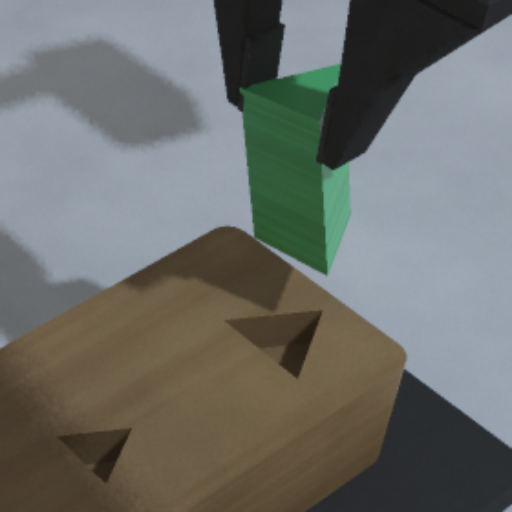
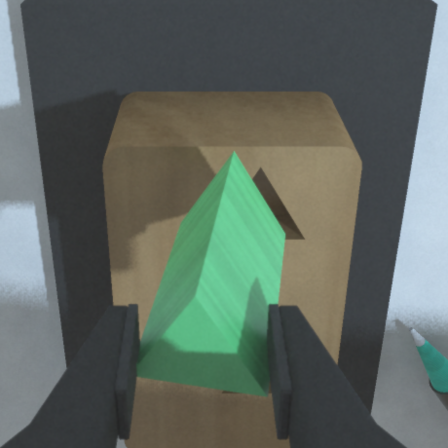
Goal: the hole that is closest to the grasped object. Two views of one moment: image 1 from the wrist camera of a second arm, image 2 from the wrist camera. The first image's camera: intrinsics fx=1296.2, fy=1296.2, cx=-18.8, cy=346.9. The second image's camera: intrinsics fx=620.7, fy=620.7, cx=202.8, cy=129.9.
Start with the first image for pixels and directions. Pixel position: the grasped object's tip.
[310, 242]

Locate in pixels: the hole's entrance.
[281, 335]

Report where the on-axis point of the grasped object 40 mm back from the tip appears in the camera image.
[302, 108]

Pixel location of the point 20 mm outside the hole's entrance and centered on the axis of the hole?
[291, 279]

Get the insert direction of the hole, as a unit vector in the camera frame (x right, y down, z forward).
[0.04, 0.69, 0.72]

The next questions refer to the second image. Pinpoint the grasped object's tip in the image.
[232, 203]

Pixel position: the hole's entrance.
[258, 216]

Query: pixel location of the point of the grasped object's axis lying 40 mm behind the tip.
[201, 335]

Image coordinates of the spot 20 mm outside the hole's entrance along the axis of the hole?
[265, 261]

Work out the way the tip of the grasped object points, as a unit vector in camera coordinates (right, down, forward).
[0.18, -0.49, 0.85]

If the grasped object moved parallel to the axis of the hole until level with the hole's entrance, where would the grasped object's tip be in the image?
[230, 167]

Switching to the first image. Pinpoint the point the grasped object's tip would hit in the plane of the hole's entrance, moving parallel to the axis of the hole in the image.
[300, 293]

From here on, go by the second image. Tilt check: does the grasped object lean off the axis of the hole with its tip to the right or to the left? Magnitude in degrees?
Right, 11.0°

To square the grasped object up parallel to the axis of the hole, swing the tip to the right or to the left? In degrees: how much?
Left, 11.0°

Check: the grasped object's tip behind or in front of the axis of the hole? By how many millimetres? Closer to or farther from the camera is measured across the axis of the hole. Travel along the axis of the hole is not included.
In front, 16.2 mm

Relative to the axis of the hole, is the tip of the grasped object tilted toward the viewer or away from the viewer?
Toward

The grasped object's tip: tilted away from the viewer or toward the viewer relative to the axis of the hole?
Toward
